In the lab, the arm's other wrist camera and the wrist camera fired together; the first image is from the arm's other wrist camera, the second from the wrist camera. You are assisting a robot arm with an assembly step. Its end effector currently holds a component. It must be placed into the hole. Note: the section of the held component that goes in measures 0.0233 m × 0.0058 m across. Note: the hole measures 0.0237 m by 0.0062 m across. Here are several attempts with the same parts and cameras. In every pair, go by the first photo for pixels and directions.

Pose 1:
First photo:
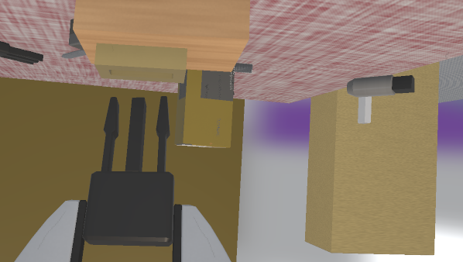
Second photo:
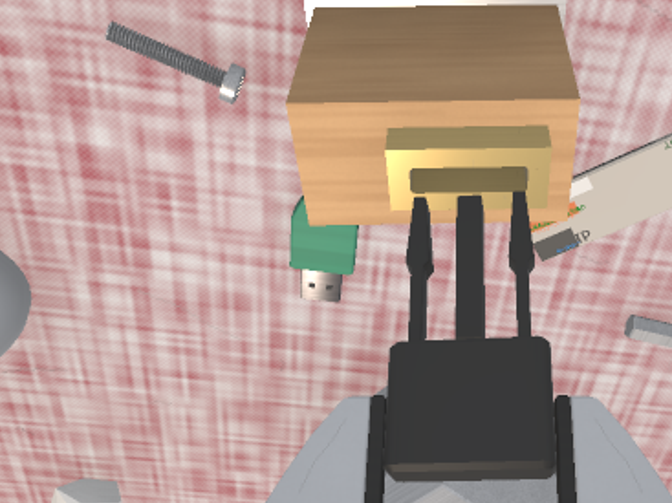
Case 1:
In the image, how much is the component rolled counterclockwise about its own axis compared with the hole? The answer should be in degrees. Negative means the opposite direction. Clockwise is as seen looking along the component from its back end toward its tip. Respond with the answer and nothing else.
5.7
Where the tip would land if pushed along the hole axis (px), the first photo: [141, 76]
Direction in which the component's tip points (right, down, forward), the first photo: [0.04, -0.88, 0.46]

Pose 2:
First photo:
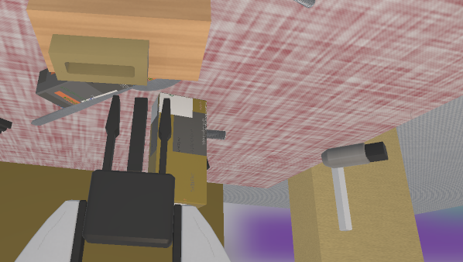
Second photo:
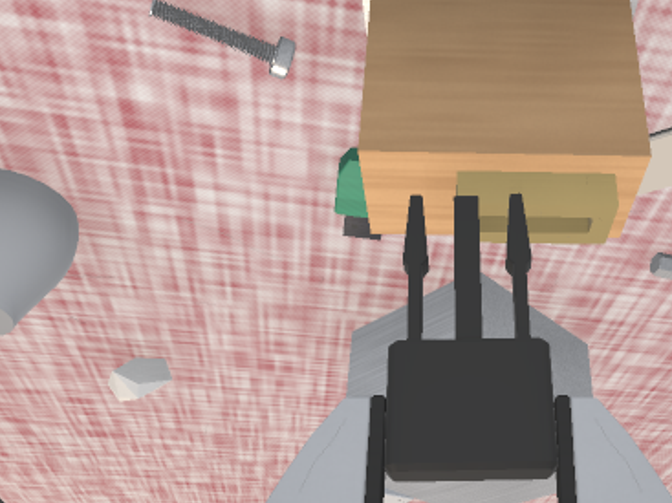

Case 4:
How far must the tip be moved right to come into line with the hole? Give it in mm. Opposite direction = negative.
-15.8

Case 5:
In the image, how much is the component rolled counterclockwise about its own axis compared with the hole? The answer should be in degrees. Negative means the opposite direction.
1.9
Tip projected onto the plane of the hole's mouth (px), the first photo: [142, 93]
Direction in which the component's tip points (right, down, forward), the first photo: [0.06, -0.89, 0.46]

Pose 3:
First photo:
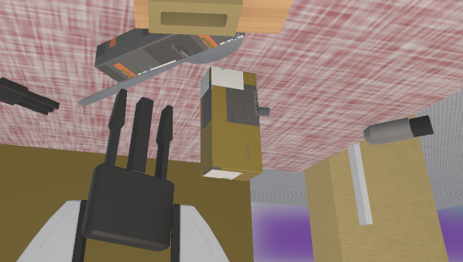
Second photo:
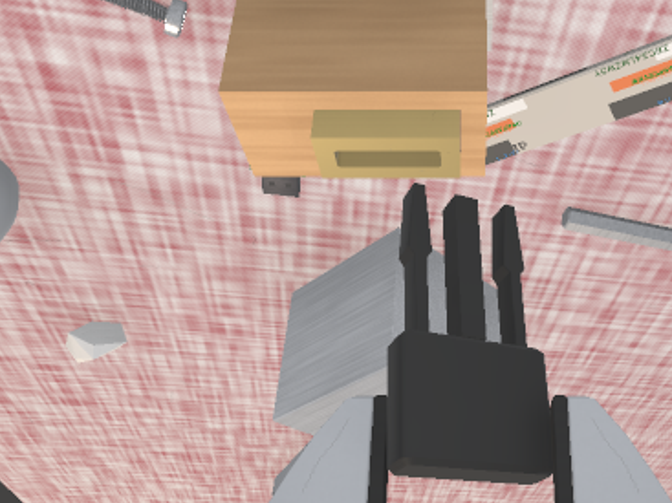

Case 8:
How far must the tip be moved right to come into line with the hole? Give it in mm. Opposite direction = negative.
16.5

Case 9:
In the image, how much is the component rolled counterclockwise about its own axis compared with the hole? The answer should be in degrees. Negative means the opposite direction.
-26.0
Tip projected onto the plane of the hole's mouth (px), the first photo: [148, 51]
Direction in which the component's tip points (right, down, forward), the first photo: [0.09, -0.88, 0.46]

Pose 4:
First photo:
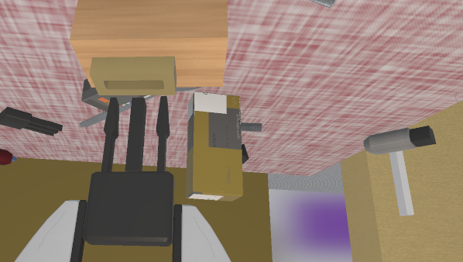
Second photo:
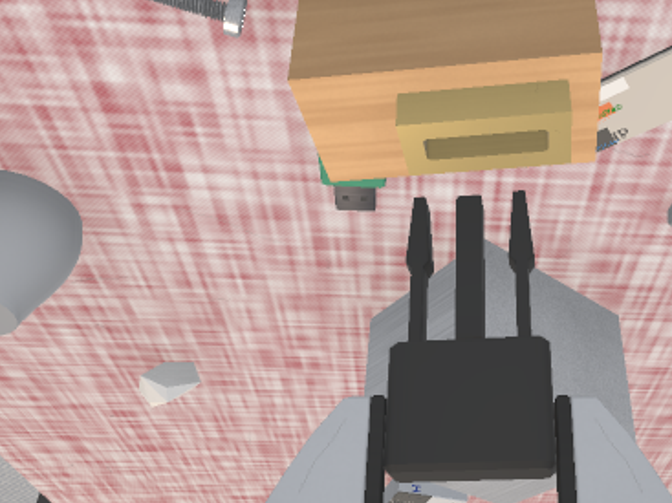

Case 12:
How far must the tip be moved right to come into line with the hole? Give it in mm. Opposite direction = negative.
-2.7

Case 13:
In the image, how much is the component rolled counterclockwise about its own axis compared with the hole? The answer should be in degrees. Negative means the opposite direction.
0.7
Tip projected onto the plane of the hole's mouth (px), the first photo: [141, 78]
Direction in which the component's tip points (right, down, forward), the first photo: [0.04, -0.88, 0.46]
